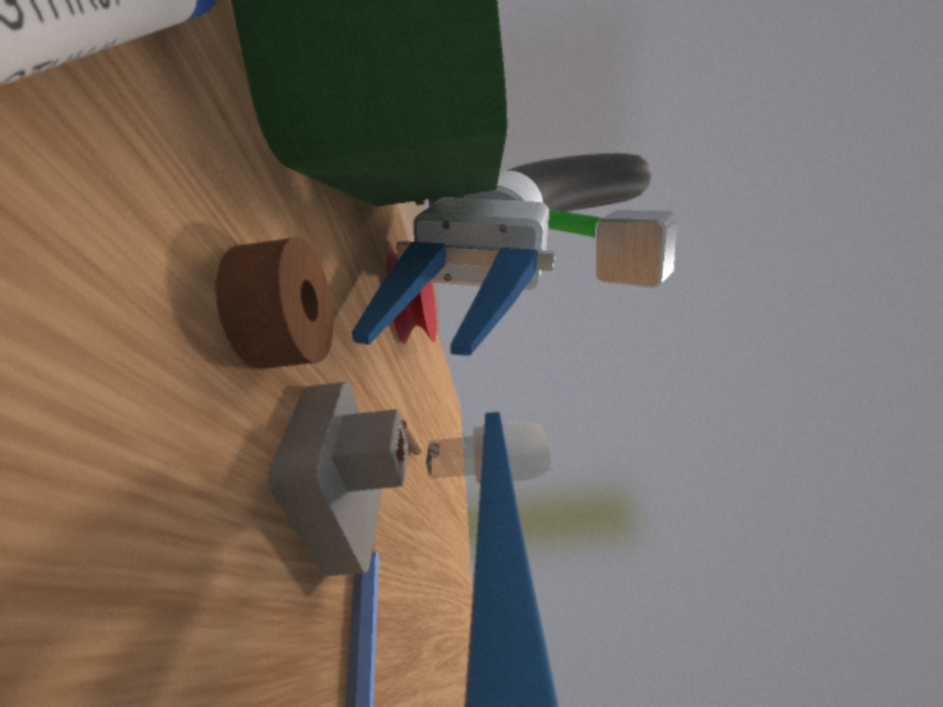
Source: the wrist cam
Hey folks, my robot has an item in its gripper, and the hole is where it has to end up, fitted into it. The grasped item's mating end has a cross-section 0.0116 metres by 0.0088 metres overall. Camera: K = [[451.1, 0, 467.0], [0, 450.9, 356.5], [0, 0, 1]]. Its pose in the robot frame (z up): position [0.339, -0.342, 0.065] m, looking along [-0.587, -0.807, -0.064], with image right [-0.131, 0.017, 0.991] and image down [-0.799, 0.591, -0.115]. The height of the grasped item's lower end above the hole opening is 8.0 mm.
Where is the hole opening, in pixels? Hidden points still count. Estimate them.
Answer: (400, 447)
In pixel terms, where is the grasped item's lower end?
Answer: (428, 459)
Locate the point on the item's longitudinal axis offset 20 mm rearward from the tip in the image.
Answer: (490, 453)
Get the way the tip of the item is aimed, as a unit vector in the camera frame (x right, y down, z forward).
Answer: [-0.99, 0.12, 0.06]
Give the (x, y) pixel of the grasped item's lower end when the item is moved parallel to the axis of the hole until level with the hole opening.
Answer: (404, 461)
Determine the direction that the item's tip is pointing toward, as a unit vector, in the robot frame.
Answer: [0.00, 0.00, -1.00]
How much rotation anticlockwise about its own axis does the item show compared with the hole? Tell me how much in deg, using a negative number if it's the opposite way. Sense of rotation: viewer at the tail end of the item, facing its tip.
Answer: -12
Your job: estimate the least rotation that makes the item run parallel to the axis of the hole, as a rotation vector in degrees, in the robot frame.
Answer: [0, 0, 0]
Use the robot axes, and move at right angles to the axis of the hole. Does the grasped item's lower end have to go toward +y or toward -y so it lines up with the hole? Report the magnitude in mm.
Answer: 0.4 mm -y
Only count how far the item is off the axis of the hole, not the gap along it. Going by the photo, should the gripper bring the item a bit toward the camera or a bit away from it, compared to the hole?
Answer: A bit toward the camera, 4.6 mm.
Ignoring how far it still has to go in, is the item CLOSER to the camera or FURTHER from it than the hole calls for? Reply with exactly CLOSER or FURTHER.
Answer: FURTHER
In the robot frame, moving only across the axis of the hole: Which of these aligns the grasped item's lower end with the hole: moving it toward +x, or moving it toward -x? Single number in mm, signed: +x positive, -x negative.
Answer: 6.6
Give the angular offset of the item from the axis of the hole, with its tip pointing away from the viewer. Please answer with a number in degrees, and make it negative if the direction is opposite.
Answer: 0
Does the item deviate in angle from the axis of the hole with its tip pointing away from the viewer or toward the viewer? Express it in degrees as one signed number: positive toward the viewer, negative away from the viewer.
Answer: 0
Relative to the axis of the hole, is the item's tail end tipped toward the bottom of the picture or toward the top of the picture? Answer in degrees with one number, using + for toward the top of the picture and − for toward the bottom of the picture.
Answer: 0
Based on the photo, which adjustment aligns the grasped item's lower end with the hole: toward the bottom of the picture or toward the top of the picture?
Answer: Up
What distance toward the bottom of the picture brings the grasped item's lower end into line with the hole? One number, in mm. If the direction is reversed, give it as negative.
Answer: -4.8
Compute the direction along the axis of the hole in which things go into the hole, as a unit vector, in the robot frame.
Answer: [0.00, 0.00, -1.00]
